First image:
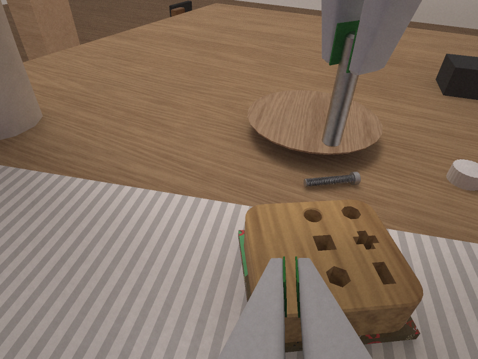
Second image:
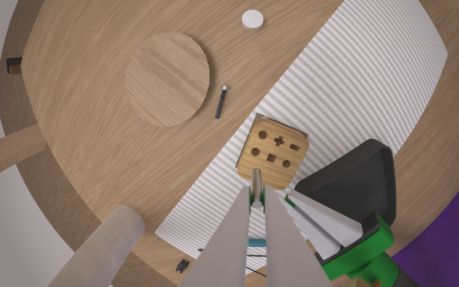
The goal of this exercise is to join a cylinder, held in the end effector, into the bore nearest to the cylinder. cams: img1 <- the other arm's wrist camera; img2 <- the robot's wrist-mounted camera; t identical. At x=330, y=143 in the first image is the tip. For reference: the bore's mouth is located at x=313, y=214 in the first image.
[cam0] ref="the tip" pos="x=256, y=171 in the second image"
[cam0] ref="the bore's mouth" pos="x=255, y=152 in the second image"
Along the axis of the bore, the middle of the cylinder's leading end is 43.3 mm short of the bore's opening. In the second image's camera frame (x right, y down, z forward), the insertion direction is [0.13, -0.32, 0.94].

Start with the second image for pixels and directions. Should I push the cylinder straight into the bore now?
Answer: Yes. It's lined up and straight, so push it straight in.
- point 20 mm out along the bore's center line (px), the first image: x=320, y=184
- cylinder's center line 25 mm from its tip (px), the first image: x=344, y=87
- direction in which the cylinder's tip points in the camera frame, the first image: [-0.03, 0.78, 0.62]
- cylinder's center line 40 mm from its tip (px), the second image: x=257, y=200
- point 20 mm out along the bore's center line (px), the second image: x=255, y=159
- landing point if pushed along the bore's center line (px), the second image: x=255, y=152
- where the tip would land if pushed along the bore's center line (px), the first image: x=313, y=215
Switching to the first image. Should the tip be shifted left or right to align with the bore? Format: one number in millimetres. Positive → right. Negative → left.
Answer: -0.2
